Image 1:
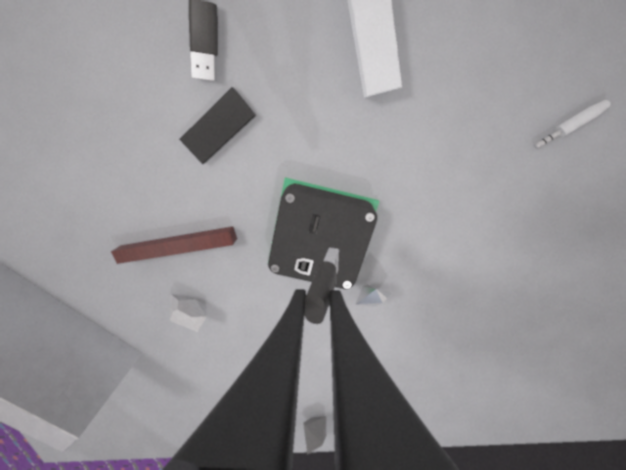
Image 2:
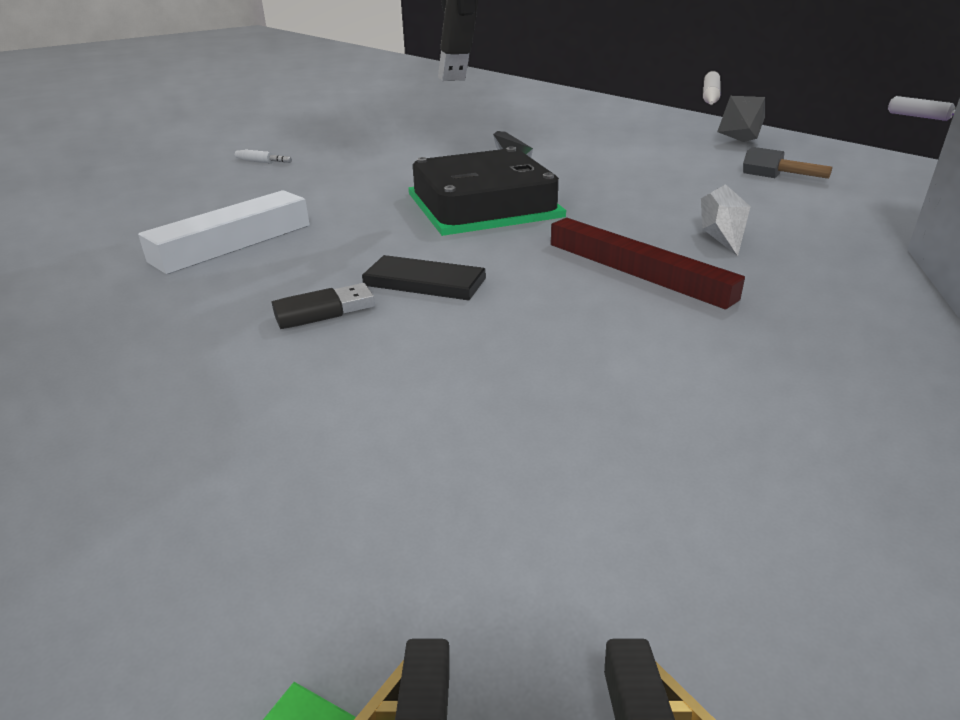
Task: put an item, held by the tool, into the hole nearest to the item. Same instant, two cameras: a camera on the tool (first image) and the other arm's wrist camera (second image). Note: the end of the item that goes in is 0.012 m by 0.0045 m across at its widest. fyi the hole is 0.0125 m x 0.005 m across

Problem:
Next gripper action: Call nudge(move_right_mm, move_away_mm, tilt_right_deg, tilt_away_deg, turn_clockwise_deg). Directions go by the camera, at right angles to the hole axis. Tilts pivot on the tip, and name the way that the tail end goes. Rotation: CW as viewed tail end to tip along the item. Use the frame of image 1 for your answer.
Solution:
nudge(-10.2, -0.8, 13, -4, 12)
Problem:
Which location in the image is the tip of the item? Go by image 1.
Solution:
[333, 259]
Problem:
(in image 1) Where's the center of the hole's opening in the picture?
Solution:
[314, 224]
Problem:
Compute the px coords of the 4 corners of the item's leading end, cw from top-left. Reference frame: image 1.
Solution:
[329, 247], [338, 248], [337, 270], [328, 269]
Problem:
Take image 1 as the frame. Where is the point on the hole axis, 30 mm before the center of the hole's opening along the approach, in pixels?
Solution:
[312, 246]
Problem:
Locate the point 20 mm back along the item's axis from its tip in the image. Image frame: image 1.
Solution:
[323, 286]
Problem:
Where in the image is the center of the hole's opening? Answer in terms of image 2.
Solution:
[465, 175]
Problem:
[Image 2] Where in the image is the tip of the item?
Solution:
[451, 79]
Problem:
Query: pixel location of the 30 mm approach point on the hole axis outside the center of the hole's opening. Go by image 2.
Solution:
[462, 108]
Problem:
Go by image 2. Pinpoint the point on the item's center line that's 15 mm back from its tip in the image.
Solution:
[456, 44]
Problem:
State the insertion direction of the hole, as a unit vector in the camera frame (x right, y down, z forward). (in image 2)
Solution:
[0.02, 0.84, 0.54]
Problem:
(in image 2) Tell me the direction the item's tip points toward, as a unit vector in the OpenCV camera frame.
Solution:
[-0.17, 0.74, 0.66]
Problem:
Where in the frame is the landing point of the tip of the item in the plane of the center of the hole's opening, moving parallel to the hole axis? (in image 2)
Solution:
[455, 170]
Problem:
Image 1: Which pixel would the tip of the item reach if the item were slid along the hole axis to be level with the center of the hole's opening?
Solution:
[331, 225]
